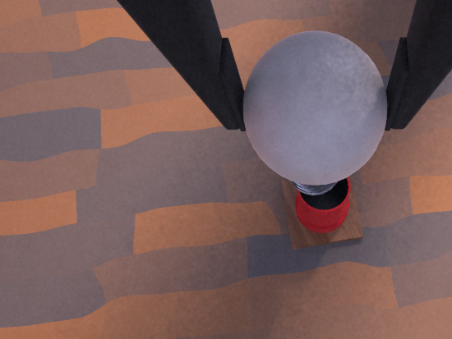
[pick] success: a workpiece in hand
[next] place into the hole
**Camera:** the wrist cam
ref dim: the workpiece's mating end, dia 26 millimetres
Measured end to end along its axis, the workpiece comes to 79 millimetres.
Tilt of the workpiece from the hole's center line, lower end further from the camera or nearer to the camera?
Further
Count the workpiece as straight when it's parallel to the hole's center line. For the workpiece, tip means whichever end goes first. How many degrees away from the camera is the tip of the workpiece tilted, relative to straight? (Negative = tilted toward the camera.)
5°
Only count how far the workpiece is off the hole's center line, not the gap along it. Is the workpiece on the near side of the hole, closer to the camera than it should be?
Yes
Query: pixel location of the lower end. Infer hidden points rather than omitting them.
(313,170)
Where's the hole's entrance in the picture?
(323,186)
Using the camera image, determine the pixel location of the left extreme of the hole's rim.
(299,185)
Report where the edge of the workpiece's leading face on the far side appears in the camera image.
(314,147)
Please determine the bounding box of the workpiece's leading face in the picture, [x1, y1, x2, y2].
[289, 147, 337, 194]
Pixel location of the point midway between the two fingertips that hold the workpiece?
(315,116)
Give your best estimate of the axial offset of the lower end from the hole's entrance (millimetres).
23.3 mm
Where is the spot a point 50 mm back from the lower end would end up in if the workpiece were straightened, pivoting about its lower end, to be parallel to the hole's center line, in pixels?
(314,109)
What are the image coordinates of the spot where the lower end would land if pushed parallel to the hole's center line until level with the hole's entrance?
(313,188)
